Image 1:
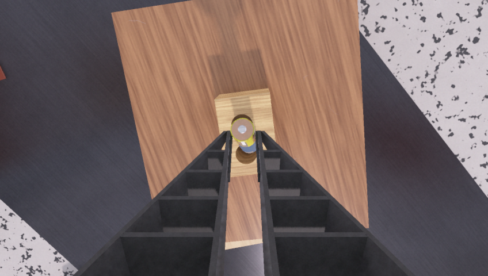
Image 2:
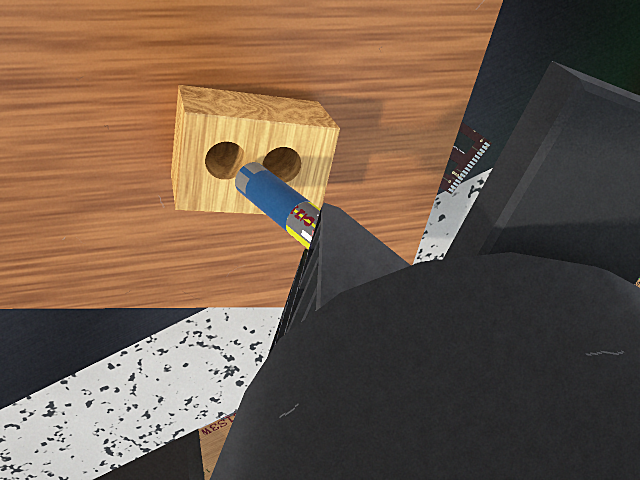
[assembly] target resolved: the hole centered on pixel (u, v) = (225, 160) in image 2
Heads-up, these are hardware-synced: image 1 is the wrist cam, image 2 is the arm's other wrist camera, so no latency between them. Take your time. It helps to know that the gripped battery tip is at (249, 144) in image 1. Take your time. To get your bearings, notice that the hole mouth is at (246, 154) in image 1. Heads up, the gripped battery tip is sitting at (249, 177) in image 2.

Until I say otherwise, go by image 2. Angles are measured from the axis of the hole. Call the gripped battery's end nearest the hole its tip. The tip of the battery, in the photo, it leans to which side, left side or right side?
left

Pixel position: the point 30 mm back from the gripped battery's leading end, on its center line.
(310, 225)

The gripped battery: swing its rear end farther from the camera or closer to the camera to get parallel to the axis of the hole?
closer

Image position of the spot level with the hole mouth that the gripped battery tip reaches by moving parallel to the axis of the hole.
(246, 171)

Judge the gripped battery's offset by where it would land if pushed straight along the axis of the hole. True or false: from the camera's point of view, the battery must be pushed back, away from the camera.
False

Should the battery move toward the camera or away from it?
toward

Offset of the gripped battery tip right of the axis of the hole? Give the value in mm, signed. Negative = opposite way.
4.8

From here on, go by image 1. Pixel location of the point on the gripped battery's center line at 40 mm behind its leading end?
(243, 131)

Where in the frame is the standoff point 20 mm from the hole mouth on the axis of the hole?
(244, 165)

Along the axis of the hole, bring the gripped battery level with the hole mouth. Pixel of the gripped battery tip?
(249, 142)

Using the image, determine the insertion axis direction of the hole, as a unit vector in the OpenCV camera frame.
[0.04, -0.24, 0.97]

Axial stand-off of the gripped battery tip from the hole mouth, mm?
4.1 mm

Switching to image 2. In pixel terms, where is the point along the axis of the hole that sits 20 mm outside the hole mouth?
(236, 191)
